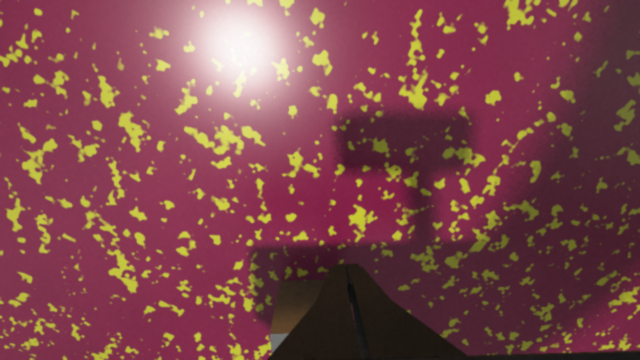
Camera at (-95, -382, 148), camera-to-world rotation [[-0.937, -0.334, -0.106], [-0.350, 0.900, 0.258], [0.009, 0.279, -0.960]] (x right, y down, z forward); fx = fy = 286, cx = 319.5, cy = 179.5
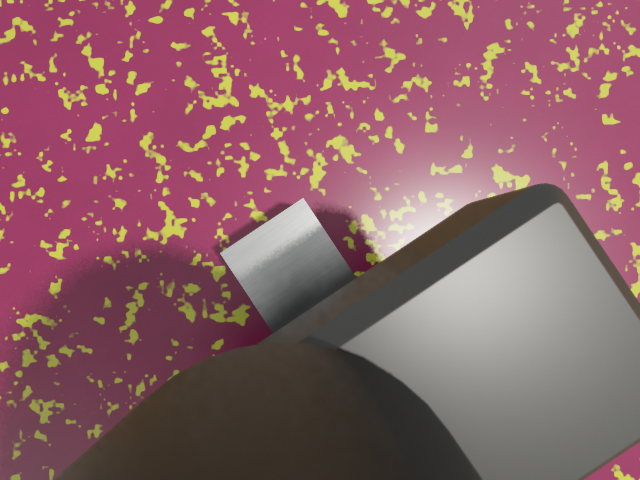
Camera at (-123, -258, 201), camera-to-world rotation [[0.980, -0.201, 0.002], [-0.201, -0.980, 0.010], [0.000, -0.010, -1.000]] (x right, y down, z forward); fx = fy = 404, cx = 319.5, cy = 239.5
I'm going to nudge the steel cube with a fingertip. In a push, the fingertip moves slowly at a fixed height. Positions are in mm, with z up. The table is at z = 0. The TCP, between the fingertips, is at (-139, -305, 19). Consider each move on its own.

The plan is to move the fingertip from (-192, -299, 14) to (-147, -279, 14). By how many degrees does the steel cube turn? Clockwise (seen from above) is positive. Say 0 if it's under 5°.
-6

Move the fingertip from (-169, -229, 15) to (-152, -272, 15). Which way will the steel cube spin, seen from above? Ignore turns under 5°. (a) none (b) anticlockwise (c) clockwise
b
